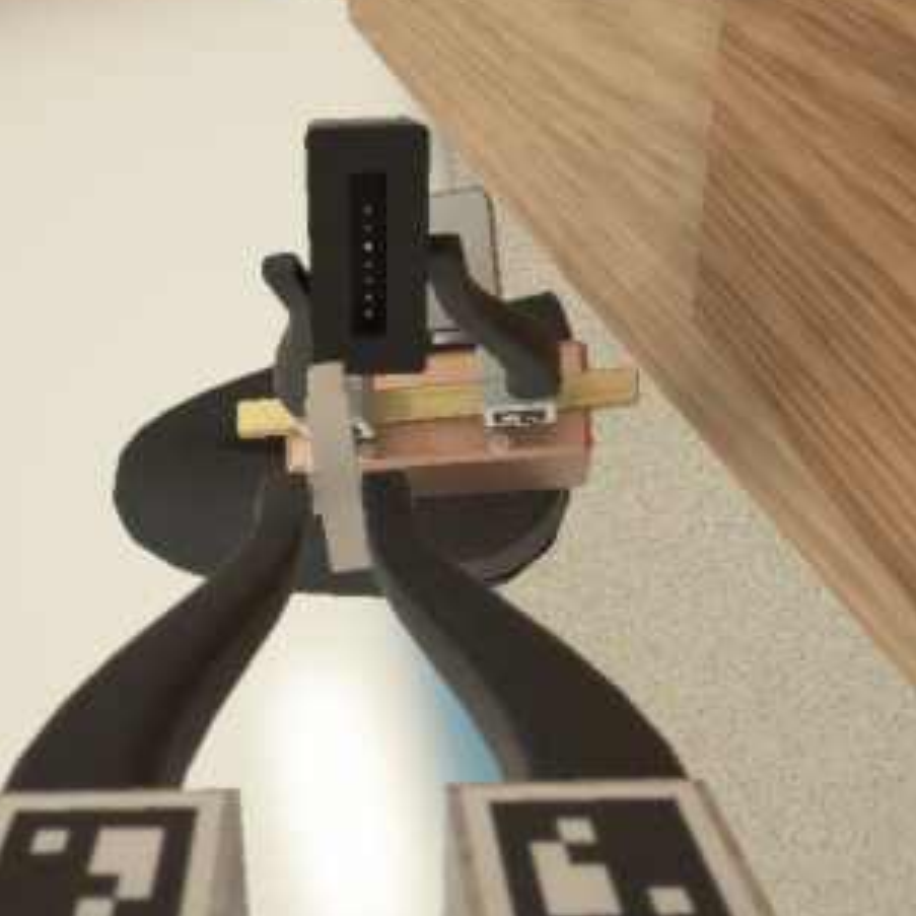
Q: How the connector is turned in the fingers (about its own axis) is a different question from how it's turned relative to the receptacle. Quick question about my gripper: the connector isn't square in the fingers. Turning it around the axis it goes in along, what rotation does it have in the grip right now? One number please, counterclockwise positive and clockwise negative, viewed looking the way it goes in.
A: 7.0°
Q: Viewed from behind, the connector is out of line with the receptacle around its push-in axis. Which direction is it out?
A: Counterclockwise
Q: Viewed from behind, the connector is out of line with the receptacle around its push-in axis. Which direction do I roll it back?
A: Clockwise
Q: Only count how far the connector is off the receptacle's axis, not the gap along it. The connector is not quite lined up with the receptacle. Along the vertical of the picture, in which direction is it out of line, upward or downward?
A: Downward
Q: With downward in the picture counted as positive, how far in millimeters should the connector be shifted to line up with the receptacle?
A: -26.1 mm
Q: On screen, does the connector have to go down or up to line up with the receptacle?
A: Up
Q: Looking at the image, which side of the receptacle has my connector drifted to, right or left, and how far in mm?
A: Left, 4.4 mm
